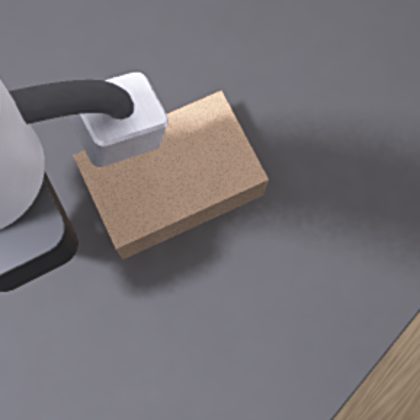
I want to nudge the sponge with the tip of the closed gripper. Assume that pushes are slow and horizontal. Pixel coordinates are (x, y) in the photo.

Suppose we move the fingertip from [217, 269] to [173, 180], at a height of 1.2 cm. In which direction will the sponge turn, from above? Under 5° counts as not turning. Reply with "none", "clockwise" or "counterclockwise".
none
